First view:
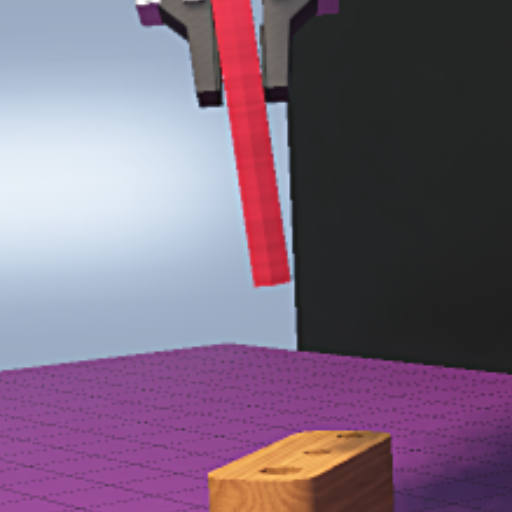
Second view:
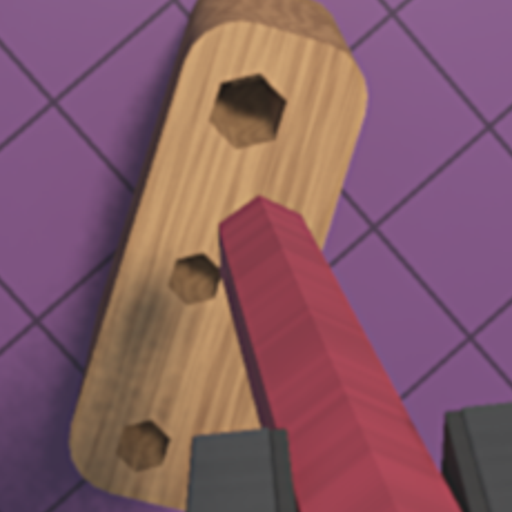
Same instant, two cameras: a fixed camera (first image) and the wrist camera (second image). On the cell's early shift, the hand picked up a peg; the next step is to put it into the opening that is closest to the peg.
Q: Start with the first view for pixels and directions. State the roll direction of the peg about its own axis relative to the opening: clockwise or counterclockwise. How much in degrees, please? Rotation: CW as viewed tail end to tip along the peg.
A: 20° counterclockwise

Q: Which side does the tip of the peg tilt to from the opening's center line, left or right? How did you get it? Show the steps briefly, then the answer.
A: Tip at (272, 282)
50 mm back along its center line: (249, 128)
If it were straight, that would be at (265, 126)
The difference has a component of 15.6 px left
At about 3.17 px/mm, that's 15.6 / 3.17 = 4.9 mm
Its tail end leans asin(4.9 / 50) = 6° that way, so its tip points right
Answer: Right

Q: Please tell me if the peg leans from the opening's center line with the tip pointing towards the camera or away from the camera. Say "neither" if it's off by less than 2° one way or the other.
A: Away
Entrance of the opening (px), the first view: (281, 470)
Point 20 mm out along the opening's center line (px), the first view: (278, 409)
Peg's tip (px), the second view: (261, 243)
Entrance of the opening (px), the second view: (247, 111)
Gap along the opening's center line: 60.9 mm
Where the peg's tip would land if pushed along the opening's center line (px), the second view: (248, 110)
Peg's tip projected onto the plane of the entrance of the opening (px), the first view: (281, 470)
